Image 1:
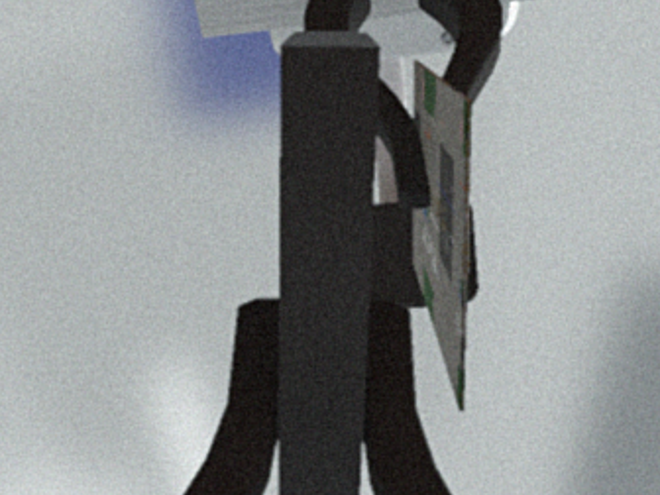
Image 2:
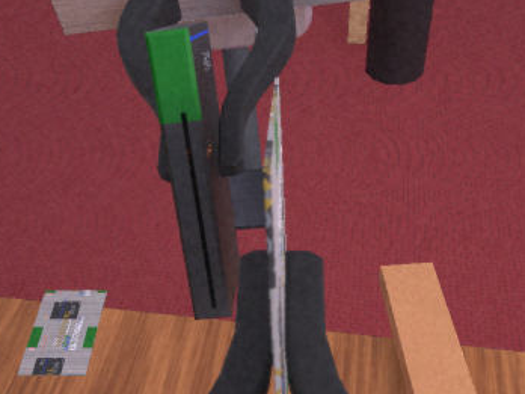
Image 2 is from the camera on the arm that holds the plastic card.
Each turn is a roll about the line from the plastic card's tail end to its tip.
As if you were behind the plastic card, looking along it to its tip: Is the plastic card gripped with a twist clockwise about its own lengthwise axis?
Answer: no
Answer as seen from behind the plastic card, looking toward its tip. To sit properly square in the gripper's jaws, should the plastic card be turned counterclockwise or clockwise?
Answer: clockwise
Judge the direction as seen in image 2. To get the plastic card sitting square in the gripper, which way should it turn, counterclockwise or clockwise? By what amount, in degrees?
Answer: clockwise, 3°
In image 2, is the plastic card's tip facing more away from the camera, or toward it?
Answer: away
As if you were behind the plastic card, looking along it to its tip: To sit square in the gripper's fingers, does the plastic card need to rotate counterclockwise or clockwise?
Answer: clockwise
